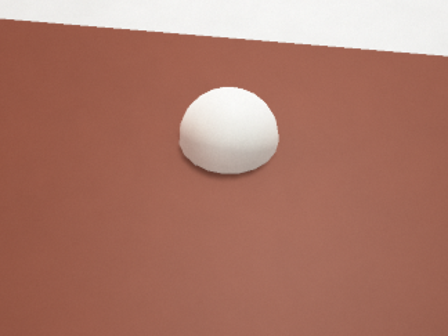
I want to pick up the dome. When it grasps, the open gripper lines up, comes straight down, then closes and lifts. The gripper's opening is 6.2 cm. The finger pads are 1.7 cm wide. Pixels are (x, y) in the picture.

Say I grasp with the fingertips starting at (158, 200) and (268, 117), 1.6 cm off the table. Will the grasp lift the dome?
No.
